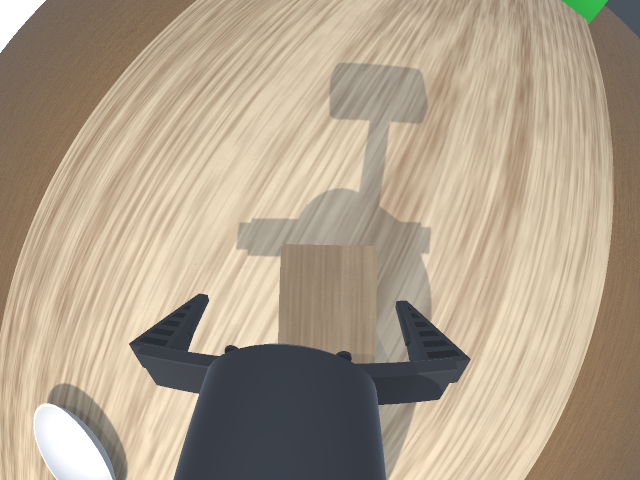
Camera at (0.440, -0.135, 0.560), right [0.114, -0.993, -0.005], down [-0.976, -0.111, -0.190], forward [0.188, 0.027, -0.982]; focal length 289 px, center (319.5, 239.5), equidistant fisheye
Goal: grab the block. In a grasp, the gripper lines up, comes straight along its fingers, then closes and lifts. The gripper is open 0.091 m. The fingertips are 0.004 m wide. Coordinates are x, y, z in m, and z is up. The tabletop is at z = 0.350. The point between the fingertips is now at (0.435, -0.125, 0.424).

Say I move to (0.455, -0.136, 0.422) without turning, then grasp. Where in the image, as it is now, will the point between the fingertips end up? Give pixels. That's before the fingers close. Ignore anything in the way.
(327, 265)

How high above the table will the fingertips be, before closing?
0.072 m

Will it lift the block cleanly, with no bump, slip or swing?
No

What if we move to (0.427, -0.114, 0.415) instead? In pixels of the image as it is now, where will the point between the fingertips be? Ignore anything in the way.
(276, 315)

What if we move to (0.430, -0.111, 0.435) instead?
(263, 312)
